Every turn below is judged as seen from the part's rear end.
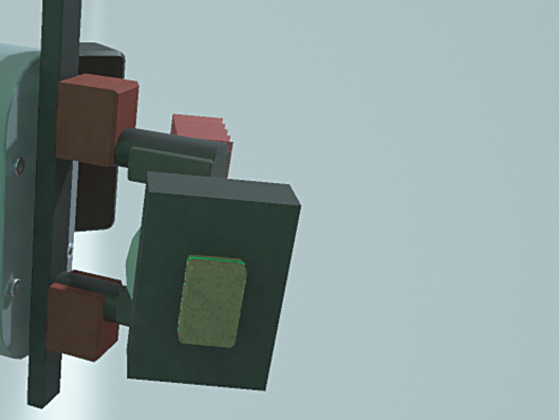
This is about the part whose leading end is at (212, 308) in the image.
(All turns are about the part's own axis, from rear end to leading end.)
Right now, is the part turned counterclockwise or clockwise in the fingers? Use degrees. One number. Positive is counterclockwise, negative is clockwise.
+1
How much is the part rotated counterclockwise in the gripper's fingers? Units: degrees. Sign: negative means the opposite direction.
+1
